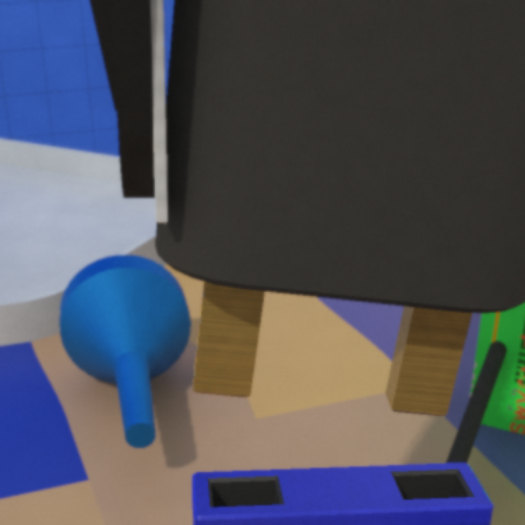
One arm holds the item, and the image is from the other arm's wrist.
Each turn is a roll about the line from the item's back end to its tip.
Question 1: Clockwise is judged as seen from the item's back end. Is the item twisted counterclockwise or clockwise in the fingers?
clockwise
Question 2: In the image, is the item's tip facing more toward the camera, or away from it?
away
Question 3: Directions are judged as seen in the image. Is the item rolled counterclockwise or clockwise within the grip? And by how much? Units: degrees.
4.2 degrees clockwise
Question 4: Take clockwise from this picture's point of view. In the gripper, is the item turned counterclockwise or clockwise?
clockwise
